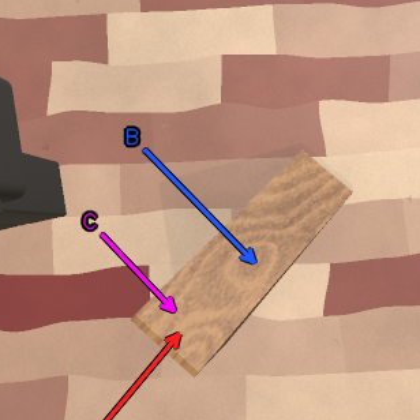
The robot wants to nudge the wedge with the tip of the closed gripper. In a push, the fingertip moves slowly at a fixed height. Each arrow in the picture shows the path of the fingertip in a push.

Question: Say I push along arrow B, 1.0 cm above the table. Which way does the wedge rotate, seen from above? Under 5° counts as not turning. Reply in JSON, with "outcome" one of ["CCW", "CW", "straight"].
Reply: {"outcome": "CW"}
